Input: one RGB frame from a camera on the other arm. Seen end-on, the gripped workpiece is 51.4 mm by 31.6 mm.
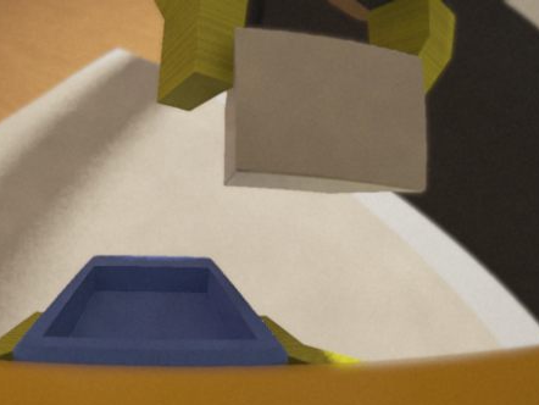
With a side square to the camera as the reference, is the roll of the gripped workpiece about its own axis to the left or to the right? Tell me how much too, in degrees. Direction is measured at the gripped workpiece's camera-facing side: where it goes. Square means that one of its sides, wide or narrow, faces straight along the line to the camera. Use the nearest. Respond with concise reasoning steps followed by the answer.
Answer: Across its leading end, its midline runs from [229, 181] to [363, 192]
Square to the camera, that would run from [230, 182] to [368, 192]
So it's rolled about 13° to the right
=> right, 13°
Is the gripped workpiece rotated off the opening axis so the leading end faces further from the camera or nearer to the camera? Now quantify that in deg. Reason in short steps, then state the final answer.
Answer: Leading end at [299, 186]
20 mm back along its center line: [300, 97]
If it were straight, that would be at [301, 96]
The difference has a component of 0.7 px further from the camera
At about 1.38 px/mm, that's 0.7 / 1.38 = 0.5 mm
Its rear end leans asin(0.5 / 20) = 1° that way, so its leading end points nearer to the camera
=> nearer, 1°
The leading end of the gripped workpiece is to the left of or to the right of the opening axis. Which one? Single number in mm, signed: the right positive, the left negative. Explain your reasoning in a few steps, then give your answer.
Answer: Leading end at [299, 186], opening at [150, 291]
Gap along the axis ≈ 24.1 mm
Pushed straight in, it lands at [290, 294]
Its miss has a component of 140.7 px to the right
Scale that way ≈ 4.58 px/mm
Offset = 140.7 / 4.58 = 30.7 mm
=> 30.7
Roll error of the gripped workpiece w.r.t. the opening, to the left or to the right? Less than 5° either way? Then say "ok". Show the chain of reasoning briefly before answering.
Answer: Across its leading end, its midline runs from [229, 181] to [363, 192]
Matched to the opening, that would run from [230, 180] to [359, 192]
So it's rolled about 9° to the left
=> left
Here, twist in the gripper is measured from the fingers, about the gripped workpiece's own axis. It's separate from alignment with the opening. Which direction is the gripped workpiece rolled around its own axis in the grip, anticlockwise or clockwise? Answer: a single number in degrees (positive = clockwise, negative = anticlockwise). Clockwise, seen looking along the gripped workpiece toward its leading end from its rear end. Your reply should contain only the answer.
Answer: 26
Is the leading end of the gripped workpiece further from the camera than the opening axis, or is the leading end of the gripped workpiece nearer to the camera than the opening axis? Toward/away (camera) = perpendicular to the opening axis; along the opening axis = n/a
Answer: further
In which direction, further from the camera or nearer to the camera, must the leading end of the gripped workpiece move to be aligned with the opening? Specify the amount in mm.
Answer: nearer, 6.0 mm
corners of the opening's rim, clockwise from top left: [94, 265], [208, 267], [258, 339], [42, 336]
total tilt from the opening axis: 2°
